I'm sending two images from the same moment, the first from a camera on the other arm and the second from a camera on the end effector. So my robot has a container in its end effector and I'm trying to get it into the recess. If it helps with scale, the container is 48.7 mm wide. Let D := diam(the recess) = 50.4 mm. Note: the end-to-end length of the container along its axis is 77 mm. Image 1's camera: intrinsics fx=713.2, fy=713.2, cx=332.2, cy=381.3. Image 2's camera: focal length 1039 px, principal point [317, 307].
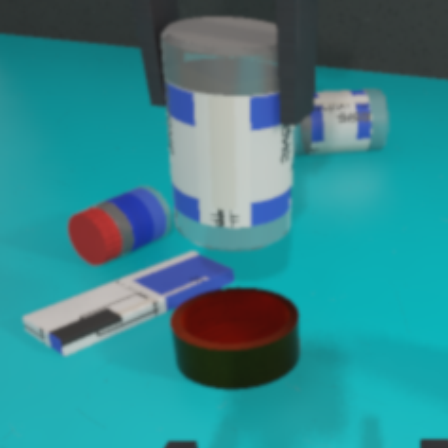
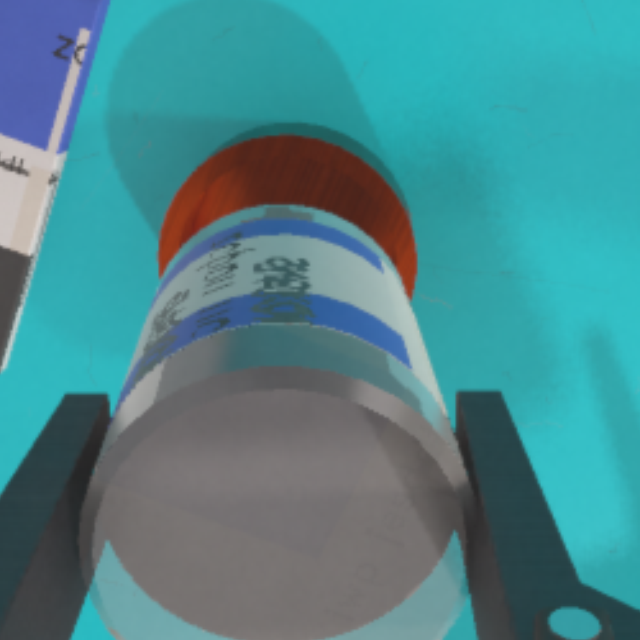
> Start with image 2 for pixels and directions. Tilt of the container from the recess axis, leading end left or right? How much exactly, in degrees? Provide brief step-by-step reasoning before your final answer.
Leading end at [281, 326]
50 mm back along its center line: [281, 451]
If it were straight, that would be at [251, 438]
The difference has a component of 32.1 px right
At about 6.96 px/mm, that's 32.1 / 6.96 = 4.6 mm
Its rear end leans asin(4.6 / 50) = 5° that way, so its leading end points left
Answer: 5° left

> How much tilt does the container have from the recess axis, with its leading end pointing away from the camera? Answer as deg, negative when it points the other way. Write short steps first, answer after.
If it were straight, the container would be seen about 19° from end-on
It's seen about 21° from end-on
Its rear end leans 21 - 19 = 2° away from the camera, so its leading end points toward the camera
Answer: -2

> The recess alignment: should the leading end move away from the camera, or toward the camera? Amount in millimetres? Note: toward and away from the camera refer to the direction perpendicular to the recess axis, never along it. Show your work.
Image 2: leading end at [281, 326], recess at [286, 265]
Image 1: leading end at [233, 226], recess at [235, 316]
Let g be the gap along the axis, d the offset away from image 2's camera, and s the offset to the right in image 2
s ≈ 2.5 mm
In image 2 it looks 11.5 mm out along the axis: 0.27 g + 0.96 d - 0.02 s = 11.5
In image 1 it looks 38.5 mm out along the axis: 0.88 g - 0.33 d - 0.35 s = 38.5
Solving: g = 44.6 mm, d = -0.5 mm
Answer: 0.5 mm away
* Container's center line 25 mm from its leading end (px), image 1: [232, 170]
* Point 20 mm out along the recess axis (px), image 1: [232, 277]
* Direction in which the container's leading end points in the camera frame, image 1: [-0.07, 0.78, 0.62]
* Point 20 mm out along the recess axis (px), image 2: [279, 289]
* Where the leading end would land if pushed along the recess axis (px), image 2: [298, 264]
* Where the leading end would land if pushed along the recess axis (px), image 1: [240, 317]

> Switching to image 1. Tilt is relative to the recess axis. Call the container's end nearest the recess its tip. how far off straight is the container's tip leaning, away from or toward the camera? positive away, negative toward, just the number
+5°

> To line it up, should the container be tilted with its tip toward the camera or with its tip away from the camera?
Tilt it 5° with its tip toward the camera.

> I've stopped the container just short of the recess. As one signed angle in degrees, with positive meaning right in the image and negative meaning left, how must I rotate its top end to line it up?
-3°

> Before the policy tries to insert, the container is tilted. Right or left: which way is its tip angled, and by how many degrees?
Left, 3 degrees
